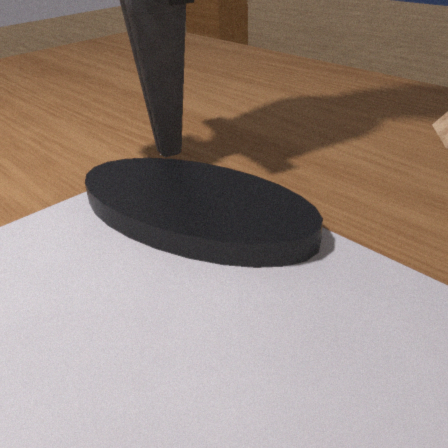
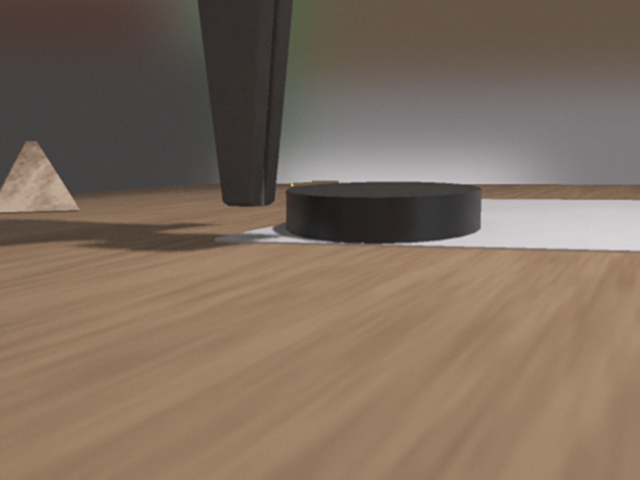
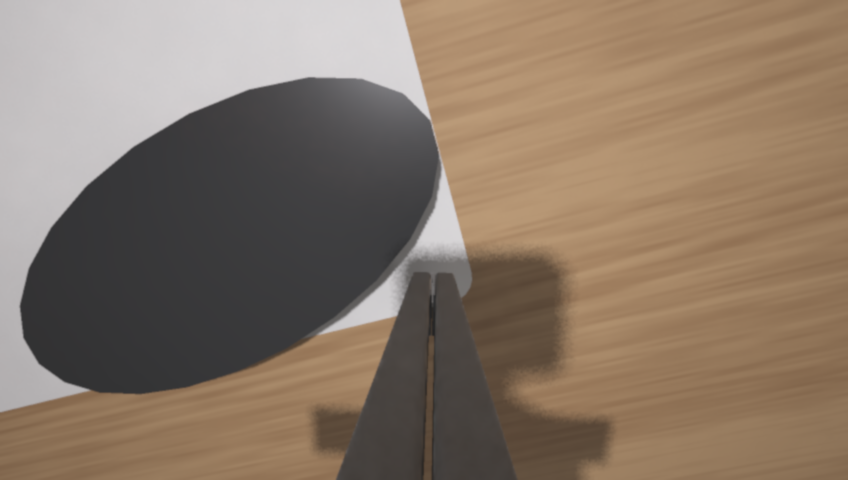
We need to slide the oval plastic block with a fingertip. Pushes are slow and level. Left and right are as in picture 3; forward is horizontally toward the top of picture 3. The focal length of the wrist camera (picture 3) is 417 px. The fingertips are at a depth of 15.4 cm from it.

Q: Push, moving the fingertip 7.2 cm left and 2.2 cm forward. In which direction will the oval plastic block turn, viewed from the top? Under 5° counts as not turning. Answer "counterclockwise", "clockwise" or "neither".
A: counterclockwise

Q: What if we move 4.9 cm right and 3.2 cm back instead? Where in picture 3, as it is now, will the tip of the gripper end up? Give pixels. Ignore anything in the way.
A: (558, 368)

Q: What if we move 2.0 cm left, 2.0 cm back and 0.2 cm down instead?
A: (381, 335)

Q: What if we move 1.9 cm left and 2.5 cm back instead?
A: (382, 349)

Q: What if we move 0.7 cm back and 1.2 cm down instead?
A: (433, 294)

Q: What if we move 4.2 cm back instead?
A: (432, 388)

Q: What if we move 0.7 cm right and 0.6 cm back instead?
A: (451, 305)
